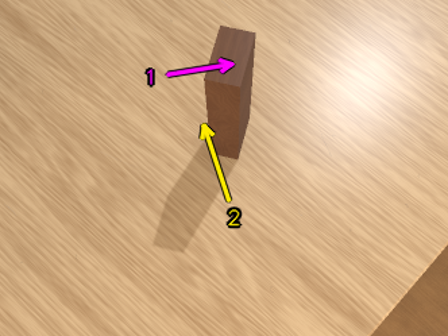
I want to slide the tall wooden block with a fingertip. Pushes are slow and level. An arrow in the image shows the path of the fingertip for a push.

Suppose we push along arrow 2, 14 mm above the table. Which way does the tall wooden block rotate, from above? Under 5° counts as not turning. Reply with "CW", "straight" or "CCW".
CW
